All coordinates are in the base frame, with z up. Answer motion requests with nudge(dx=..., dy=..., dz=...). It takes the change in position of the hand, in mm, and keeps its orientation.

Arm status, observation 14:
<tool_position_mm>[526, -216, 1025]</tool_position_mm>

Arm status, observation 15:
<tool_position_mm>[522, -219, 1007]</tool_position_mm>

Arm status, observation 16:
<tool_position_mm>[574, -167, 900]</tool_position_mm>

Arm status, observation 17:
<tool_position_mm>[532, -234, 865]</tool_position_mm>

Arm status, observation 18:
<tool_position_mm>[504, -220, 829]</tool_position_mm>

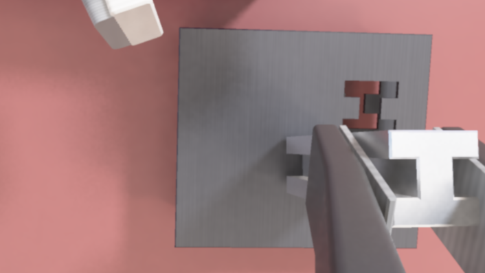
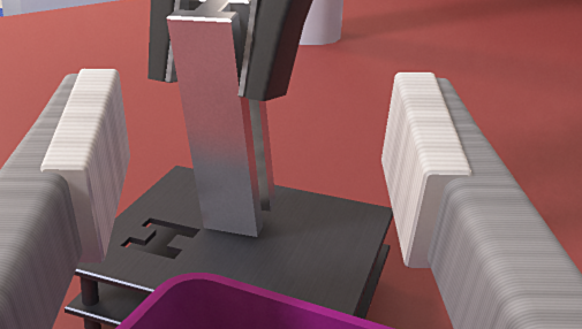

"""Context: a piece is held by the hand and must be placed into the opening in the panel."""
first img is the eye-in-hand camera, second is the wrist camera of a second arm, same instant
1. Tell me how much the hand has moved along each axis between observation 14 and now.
[-22, -4, -196]
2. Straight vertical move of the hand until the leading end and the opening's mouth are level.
nudge(dx=0, dy=0, dz=-2)
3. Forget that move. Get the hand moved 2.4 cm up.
nudge(dx=0, dy=0, dz=24)
